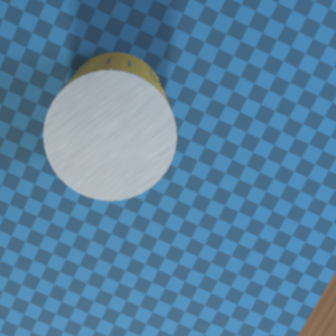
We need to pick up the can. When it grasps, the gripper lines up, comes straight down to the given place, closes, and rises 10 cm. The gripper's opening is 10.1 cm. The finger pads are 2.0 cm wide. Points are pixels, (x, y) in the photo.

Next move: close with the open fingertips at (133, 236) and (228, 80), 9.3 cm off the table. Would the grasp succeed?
No.
